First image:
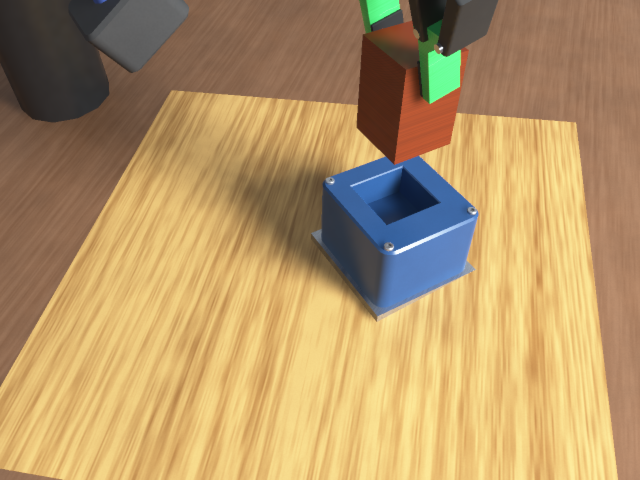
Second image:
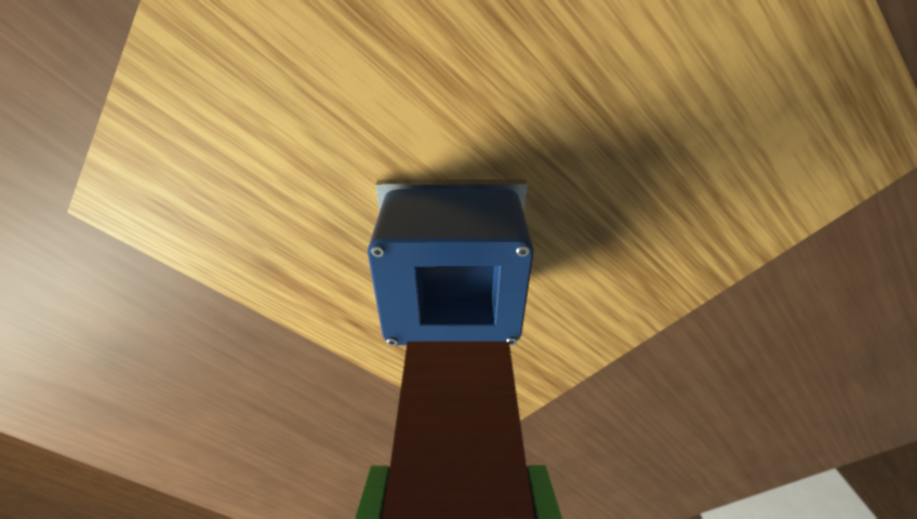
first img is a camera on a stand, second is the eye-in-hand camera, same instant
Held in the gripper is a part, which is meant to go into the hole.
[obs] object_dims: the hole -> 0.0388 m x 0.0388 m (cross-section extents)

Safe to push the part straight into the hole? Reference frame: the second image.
Yes. It's lined up and straight, so slide it straight in.
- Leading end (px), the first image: (402, 135)
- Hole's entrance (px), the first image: (395, 194)
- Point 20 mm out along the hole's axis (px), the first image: (398, 168)
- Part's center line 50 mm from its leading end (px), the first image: (413, 56)
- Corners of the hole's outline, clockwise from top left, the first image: (351, 185), (402, 166), (439, 202), (386, 224)
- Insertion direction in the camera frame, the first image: [-0.03, 0.70, 0.72]
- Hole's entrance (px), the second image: (457, 297)
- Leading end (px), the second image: (458, 372)
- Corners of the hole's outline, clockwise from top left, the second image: (415, 267), (499, 266), (494, 325), (420, 325)
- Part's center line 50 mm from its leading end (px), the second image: (458, 513)
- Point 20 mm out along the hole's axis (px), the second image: (457, 328)
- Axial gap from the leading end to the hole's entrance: 44 mm
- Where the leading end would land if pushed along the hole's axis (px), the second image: (457, 297)
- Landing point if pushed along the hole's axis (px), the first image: (394, 193)
